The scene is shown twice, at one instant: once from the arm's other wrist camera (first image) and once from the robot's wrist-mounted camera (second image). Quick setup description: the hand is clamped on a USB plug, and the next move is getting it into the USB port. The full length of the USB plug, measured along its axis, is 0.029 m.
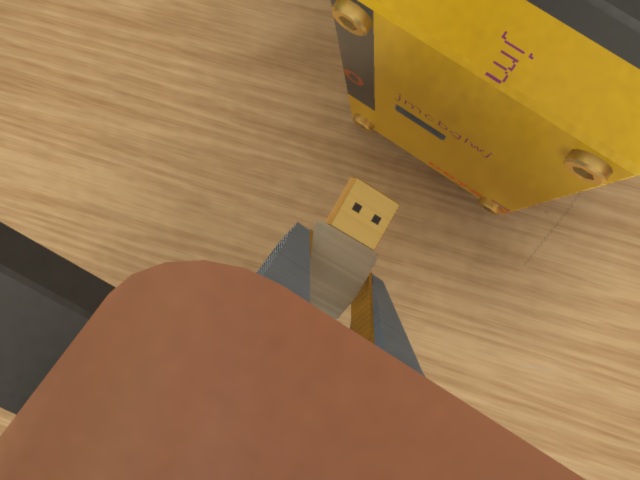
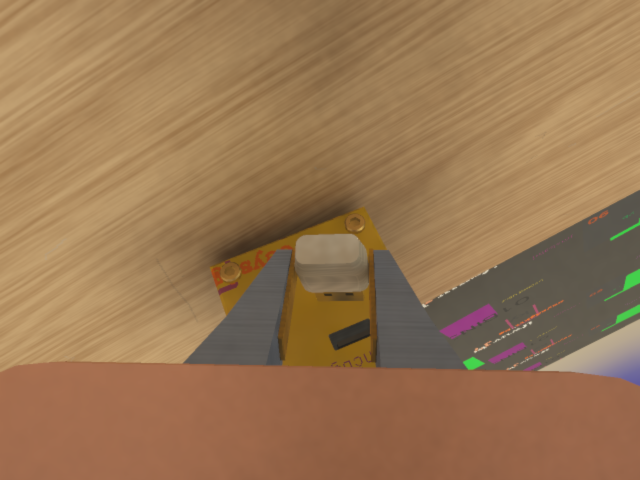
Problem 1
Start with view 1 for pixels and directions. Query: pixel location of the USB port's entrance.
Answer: (419, 122)
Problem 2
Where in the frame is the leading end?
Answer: (375, 190)
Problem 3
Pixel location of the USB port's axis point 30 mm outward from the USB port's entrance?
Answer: (339, 240)
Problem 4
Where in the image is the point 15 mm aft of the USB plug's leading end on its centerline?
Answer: (342, 248)
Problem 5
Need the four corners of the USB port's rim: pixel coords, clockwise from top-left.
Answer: (395, 103), (446, 136), (443, 141), (394, 109)
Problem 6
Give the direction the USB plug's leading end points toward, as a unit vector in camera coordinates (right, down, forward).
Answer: [0.50, -0.87, 0.01]
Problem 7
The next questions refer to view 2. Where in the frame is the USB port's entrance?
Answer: (352, 334)
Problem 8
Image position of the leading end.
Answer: (341, 292)
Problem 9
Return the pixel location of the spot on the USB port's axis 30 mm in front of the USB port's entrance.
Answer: (349, 292)
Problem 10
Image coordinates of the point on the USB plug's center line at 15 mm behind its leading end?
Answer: (334, 272)
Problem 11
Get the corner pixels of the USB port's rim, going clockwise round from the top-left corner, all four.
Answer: (327, 334), (369, 317), (376, 333), (334, 351)
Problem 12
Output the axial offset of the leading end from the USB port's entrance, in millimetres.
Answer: 16
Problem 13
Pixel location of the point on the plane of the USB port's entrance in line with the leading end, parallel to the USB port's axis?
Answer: (343, 315)
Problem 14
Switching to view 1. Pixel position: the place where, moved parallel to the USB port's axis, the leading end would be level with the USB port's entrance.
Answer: (417, 129)
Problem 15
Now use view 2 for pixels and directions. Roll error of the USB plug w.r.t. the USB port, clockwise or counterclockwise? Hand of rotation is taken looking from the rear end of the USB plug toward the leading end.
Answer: clockwise
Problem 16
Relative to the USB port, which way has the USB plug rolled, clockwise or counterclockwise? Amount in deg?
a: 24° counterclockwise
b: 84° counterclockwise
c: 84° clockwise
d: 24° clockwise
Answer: d
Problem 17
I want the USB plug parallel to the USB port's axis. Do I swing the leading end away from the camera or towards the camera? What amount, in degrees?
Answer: 4° towards
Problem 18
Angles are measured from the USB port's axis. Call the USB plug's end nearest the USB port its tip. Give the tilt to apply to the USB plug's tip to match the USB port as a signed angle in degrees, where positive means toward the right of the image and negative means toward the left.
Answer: -4°
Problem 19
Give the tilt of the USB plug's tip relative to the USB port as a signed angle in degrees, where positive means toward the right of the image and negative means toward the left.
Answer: +4°
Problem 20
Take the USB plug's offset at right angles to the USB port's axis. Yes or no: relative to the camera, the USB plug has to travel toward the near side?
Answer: Yes
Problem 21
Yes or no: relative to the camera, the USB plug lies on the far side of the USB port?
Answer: Yes
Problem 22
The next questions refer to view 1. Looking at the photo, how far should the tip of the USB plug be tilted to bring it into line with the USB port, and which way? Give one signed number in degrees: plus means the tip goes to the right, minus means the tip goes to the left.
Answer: 5°
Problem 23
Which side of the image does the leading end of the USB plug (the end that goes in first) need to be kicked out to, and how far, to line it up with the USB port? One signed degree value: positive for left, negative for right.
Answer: -5°
